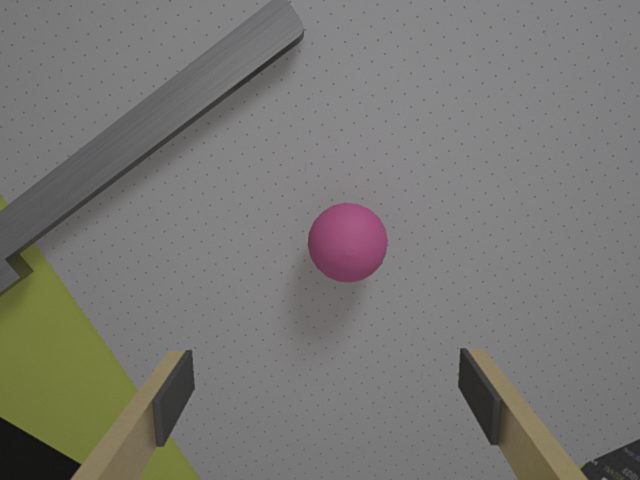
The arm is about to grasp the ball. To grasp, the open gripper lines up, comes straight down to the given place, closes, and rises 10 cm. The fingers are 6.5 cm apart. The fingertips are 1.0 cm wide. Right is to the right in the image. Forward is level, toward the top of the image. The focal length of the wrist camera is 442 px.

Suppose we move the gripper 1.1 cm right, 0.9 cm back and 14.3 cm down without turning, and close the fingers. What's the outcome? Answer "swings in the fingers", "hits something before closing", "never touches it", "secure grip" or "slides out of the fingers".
secure grip

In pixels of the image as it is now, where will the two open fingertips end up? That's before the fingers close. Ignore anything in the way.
[287, 259] and [402, 258]

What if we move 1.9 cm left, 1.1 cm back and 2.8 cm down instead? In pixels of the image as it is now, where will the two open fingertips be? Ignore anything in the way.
[160, 357] and [367, 356]

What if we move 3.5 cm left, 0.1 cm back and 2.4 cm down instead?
[100, 332] and [316, 331]

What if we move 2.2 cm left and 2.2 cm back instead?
[113, 447] and [366, 445]

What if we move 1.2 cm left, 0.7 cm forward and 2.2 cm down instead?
[171, 311] and [394, 310]

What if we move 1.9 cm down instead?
[212, 337] and [439, 335]

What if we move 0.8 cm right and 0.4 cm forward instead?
[227, 352] and [494, 350]

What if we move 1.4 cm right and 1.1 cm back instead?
[251, 410] and [511, 408]

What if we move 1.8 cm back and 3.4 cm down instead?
[226, 370] and [424, 369]
